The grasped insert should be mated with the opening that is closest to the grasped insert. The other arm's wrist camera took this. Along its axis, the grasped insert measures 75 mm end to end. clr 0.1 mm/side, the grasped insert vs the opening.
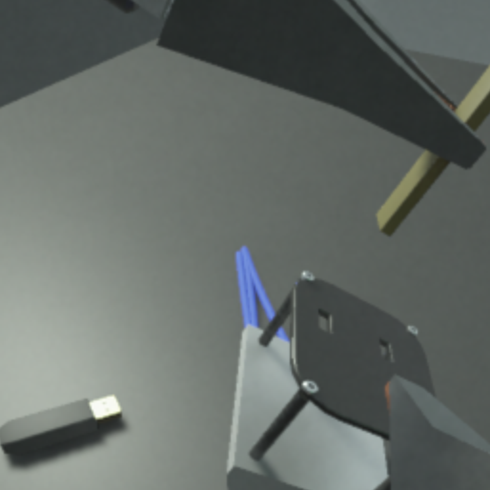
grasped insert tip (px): (383, 225)
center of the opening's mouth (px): (325, 320)
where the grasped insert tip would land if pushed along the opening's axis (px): (317, 315)

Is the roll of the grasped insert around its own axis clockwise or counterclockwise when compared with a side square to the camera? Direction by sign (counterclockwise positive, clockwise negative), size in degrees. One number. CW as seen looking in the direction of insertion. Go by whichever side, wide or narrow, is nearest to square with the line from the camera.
23

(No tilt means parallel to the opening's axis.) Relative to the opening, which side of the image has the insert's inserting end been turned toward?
Left
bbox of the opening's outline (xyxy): [319, 308, 331, 332]
